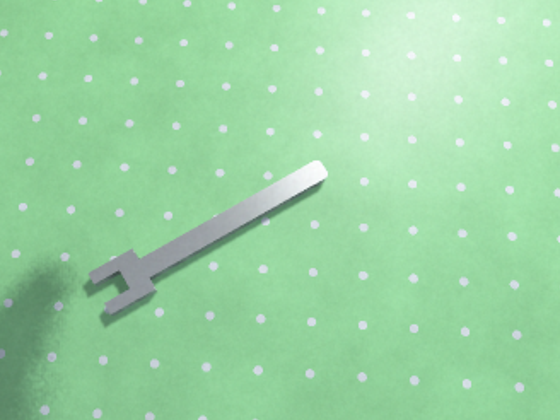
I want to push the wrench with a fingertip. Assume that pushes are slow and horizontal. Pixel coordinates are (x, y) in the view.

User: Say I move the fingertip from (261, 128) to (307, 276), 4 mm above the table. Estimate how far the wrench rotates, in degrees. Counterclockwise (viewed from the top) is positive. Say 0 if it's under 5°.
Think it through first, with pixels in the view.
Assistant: In the view, it goes mostly down.
The center of mass is at (204, 236).
The push's line passes right of the center of mass.
Pushing down, right of the center of mass, turns it clockwise.
Answer: -43
